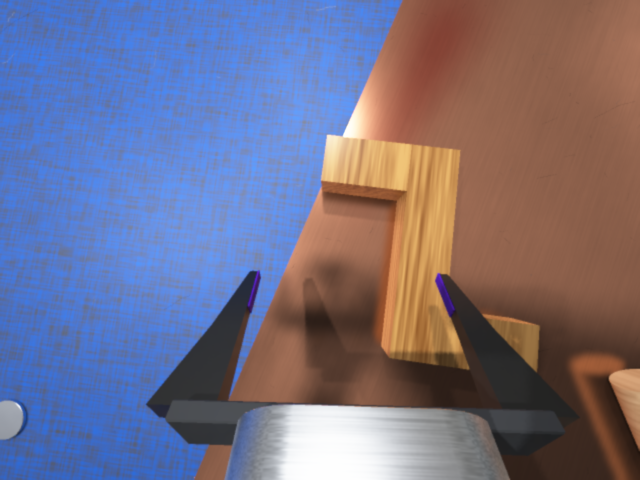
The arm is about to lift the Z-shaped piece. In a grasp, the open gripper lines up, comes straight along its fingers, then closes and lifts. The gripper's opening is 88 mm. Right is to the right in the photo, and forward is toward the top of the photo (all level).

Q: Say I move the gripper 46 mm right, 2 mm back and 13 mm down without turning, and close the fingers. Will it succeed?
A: No.

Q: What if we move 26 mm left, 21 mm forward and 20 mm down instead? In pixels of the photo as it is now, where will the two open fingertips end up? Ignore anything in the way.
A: [226, 237] and [375, 239]

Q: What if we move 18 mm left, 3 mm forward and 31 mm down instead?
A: [243, 268] and [386, 270]

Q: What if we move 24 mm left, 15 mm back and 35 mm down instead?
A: [235, 296] and [376, 298]

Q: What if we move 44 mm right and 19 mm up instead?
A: [351, 274] and [560, 278]
